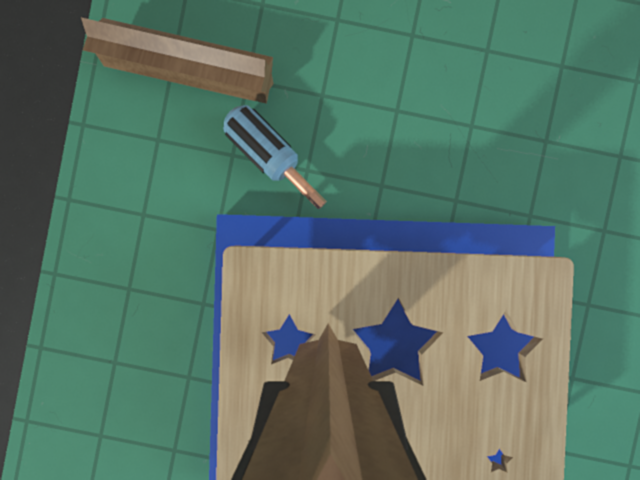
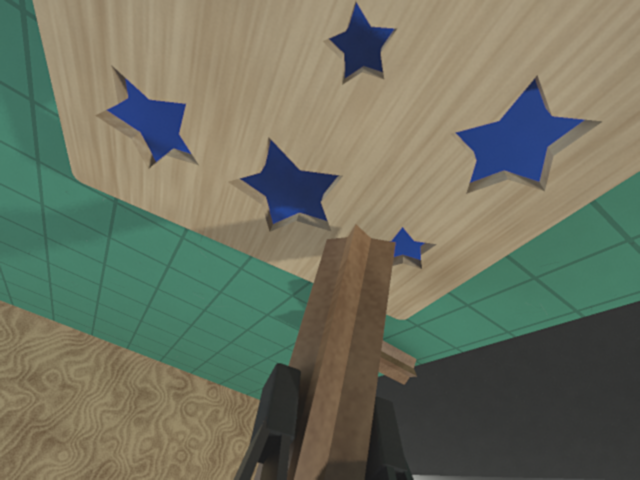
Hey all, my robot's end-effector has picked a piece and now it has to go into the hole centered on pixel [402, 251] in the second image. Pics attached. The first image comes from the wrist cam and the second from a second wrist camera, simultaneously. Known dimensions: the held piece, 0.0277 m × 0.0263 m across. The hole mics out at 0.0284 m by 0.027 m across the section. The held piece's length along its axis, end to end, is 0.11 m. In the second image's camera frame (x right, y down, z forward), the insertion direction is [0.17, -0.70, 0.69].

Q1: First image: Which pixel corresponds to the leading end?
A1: [328, 353]
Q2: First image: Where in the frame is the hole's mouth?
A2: [288, 342]
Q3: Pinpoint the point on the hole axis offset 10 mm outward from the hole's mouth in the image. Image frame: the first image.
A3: [285, 349]
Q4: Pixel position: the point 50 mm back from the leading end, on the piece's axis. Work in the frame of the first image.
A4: [328, 392]
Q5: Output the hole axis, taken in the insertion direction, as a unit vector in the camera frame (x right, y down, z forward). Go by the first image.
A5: [0.00, -0.01, 1.00]
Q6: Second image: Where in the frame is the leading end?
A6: [361, 247]
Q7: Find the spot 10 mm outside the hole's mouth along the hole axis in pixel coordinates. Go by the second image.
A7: [402, 268]
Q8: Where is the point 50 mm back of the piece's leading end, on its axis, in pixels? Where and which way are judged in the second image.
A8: [333, 377]
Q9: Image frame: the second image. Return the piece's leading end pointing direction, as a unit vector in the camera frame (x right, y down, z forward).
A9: [0.23, -0.78, 0.58]
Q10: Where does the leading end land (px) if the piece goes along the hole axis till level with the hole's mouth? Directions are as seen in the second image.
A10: [363, 230]
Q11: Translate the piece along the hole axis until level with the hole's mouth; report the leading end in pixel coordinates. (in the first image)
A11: [328, 345]
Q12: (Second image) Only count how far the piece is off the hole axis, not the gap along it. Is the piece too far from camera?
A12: No
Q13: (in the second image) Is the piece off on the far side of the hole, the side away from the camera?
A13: No
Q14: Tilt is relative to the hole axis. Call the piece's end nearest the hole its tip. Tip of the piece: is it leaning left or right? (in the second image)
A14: Right.
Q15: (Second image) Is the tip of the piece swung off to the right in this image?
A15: Yes.
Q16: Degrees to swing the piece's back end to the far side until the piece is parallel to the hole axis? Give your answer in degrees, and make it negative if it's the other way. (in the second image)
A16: -7
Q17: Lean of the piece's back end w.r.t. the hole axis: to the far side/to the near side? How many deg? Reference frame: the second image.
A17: far side, 7 degrees
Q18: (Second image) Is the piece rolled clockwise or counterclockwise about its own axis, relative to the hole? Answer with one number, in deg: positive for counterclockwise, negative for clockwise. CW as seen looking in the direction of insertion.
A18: 2
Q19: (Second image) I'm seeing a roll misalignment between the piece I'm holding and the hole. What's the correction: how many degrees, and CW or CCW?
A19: 2° CW
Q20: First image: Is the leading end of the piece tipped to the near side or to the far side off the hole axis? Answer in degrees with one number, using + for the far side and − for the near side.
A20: 8
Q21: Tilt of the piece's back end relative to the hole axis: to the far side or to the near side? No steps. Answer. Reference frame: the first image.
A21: near side
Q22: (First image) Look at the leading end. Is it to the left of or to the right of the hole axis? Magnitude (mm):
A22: right, 20.6 mm
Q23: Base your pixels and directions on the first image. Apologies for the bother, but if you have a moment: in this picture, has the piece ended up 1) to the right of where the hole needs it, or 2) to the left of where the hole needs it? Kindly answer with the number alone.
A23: 1
